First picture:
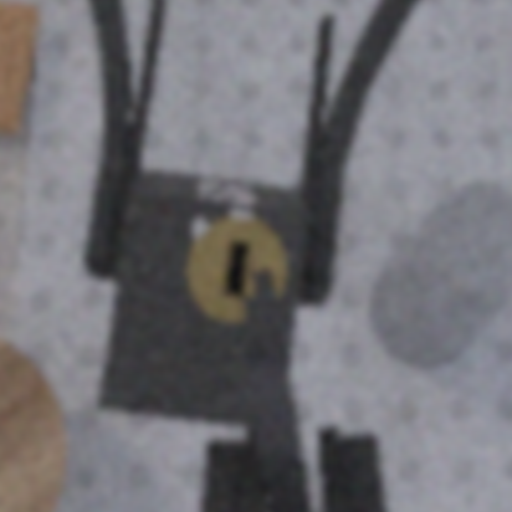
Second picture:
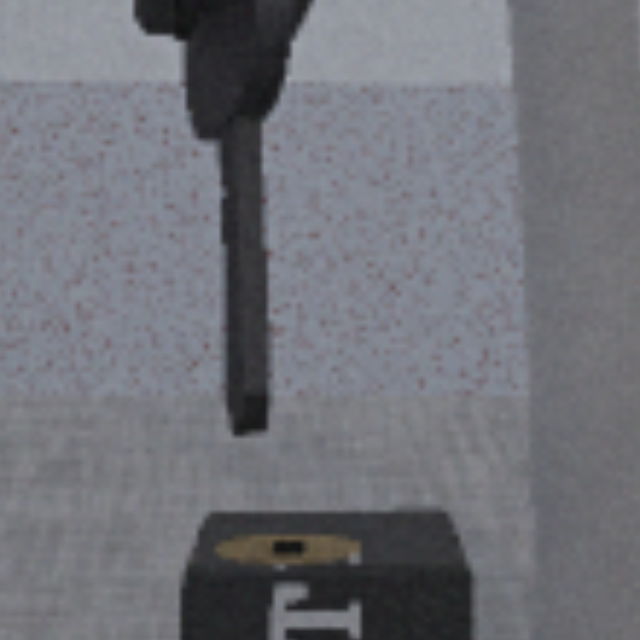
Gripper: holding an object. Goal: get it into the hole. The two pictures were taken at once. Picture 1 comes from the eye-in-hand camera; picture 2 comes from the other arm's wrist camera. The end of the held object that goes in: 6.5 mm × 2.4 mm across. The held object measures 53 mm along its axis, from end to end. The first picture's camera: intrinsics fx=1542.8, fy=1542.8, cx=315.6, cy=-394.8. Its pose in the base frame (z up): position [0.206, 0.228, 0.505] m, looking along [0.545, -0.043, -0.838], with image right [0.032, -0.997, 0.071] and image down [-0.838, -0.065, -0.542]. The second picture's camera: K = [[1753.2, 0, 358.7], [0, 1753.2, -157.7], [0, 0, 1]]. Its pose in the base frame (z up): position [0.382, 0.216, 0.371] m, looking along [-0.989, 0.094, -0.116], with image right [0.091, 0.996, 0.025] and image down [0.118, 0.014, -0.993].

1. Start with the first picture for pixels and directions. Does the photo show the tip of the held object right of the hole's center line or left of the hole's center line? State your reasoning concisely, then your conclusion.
Tip at (265, 286), hole at (237, 268)
Gap along the axis ≈ 9.3 mm
Pushed straight in, it lands at (263, 274)
Its miss has a component of 26.2 px right
Scale that way ≈ 7.88 px/mm
Offset = 26.2 / 7.88 = 3.3 mm
=> Right

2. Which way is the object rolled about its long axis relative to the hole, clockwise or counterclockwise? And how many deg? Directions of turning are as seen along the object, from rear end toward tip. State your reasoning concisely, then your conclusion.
Across its tip, its midline runs from (255, 288) to (275, 284)
Matched to the hole, that would run from (255, 285) to (275, 287)
So it's rolled about 18° counterclockwise
=> Counterclockwise, 18°

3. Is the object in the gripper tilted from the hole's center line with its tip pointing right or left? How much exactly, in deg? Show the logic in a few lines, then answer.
Tip at (265, 286)
30 mm back along its center line: (279, 407)
If it were straight, that would be at (272, 336)
The difference has a component of 7.1 px right
At about 9.79 px/mm, that's 7.1 / 9.79 = 0.7 mm
Its rear end leans asin(0.7 / 30) = 1° that way, so its tip points left
=> Left, 1°

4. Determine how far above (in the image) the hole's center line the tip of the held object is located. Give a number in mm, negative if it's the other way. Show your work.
Tip at (265, 286), hole at (237, 268)
Gap along the axis ≈ 9.3 mm
Pushed straight in, it lands at (263, 274)
Its miss has a component of 5.6 px down in the image
Scale that way ≈ 8.48 px/mm
Offset = 5.6 / 8.48 = 0.7 mm
=> -0.7

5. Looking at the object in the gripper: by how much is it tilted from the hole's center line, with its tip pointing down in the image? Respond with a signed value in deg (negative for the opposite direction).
-13

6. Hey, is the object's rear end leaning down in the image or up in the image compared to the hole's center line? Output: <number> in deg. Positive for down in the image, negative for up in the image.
+13
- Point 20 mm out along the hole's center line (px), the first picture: (238, 296)
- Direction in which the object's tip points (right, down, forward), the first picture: [-0.08, 0.03, 1.00]
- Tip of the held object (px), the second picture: (249, 433)
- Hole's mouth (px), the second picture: (288, 548)
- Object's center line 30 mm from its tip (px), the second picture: (237, 93)
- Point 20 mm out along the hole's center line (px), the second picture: (289, 304)
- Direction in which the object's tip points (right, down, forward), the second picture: [0.06, 0.91, -0.41]
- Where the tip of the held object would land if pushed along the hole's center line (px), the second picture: (248, 548)

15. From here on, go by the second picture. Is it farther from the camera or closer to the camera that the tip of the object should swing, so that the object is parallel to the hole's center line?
Farther

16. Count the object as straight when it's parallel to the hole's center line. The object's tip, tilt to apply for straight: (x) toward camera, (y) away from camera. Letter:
y
